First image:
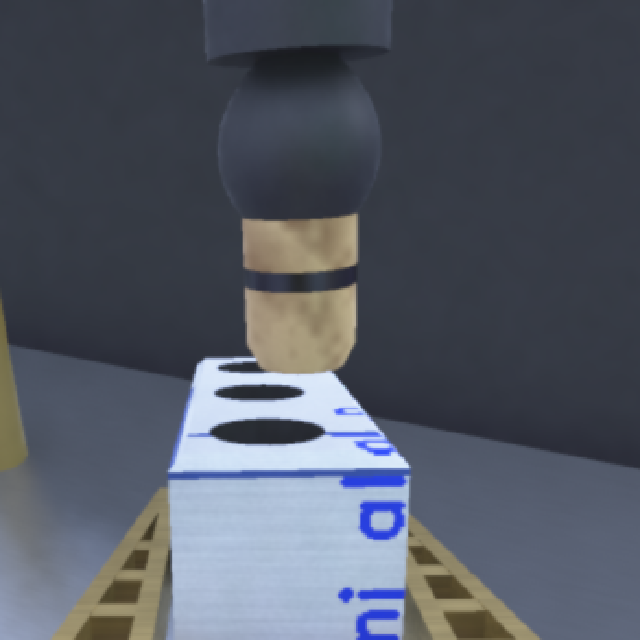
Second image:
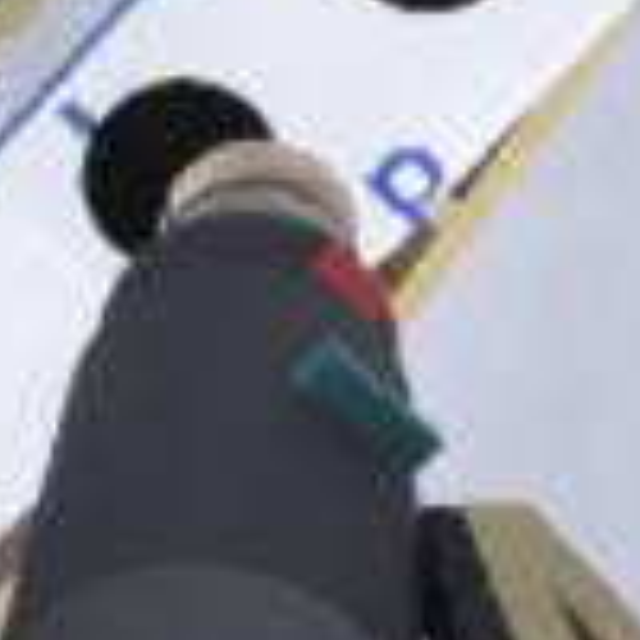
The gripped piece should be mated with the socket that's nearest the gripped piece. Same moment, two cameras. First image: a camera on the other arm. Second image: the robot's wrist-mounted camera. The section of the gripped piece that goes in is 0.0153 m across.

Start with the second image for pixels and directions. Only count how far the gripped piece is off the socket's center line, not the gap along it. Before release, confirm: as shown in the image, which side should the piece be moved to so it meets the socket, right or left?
Left
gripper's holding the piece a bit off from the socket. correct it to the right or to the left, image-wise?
to the left
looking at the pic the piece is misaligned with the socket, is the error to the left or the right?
to the right
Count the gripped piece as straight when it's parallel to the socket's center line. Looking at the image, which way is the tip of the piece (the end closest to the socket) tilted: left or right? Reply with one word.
right
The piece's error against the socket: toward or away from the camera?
Away
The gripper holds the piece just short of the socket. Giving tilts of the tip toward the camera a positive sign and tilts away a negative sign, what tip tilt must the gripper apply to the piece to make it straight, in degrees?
-3°
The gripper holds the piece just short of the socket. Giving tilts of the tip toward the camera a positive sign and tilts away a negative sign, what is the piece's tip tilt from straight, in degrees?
+3°
